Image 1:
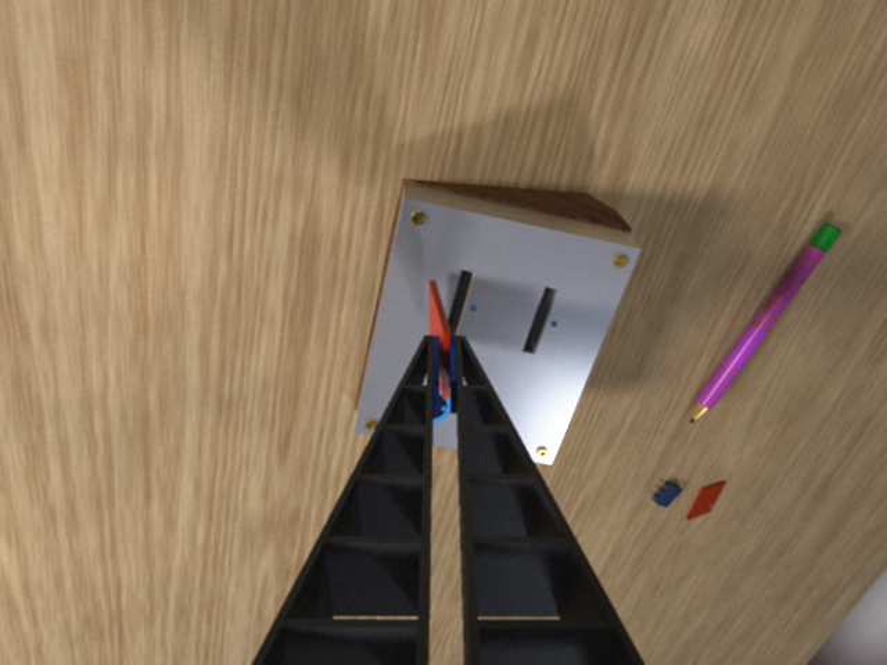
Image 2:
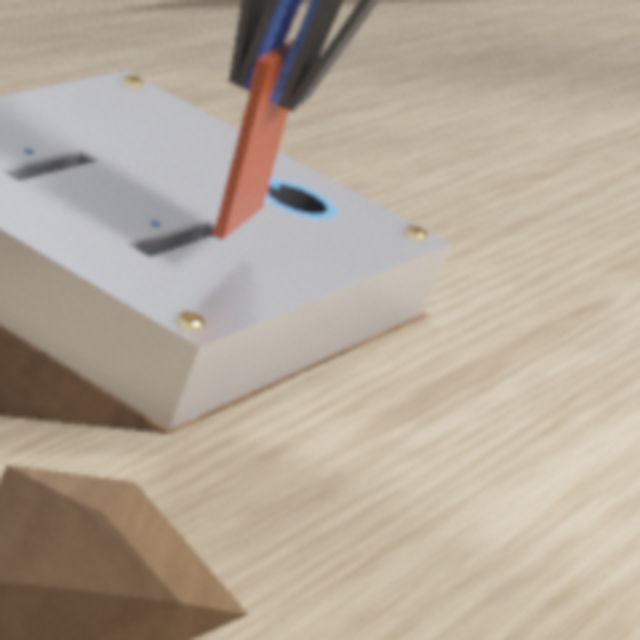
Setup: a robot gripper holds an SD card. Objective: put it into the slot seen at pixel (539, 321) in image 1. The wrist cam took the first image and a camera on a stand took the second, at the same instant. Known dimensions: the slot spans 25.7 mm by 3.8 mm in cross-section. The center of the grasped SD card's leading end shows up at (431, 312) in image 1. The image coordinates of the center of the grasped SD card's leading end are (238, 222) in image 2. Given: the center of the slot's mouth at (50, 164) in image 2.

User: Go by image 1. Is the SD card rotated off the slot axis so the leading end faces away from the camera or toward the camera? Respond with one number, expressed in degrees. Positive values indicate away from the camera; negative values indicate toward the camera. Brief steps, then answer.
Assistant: If it were straight, the SD card would be seen about 28° from end-on
It's seen about 31° from end-on
Its back end leans 31 - 28 = 3° away from the camera, so its leading end points toward the camera
=> -3
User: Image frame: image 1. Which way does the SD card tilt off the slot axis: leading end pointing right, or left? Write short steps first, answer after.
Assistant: Leading end at (431, 312)
30 mm back along its center line: (445, 362)
If it were straight, that would be at (434, 360)
The difference has a component of 9.7 px right
At about 3.39 px/mm, that's 9.7 / 3.39 = 2.9 mm
Its back end leans asin(2.9 / 30) = 6° that way, so its leading end points left
=> left
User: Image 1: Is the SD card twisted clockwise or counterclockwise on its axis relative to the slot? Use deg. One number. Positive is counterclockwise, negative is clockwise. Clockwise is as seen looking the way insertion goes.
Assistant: 13
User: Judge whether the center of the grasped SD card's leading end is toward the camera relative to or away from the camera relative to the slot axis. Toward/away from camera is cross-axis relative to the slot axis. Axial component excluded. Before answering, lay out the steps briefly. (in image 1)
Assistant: Image 1: leading end at (431, 312), slot at (539, 321)
Image 2: leading end at (238, 222), slot at (50, 164)
Let g be the gap along the axis, d the offset away from image 1's camera, and s the offset to the right in image 1
s ≈ -35.3 mm
In image 1 it looks -14.8 mm out along the axis: 0.51 g + 0.85 d + 0.13 s = -14.8
In image 2 it looks 0.6 mm out along the axis: 0.93 g + 0.36 d + 0.02 s = 0.6
Solving: g = 7.9 mm, d = -16.7 mm
=> toward
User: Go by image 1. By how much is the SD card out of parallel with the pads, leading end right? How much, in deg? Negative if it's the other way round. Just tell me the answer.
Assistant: -8
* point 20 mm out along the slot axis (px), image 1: (550, 350)
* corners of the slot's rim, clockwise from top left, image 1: (545, 287), (556, 290), (533, 352), (523, 350)
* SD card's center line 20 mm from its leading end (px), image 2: (266, 115)
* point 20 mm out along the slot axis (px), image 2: (83, 66)
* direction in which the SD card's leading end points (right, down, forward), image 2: [-0.20, 0.92, 0.34]
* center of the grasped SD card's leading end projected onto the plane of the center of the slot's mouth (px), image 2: (223, 262)
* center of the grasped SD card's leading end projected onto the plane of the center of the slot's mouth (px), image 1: (431, 301)
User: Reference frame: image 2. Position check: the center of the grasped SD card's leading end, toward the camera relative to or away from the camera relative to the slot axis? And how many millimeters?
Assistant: 17.3 mm toward
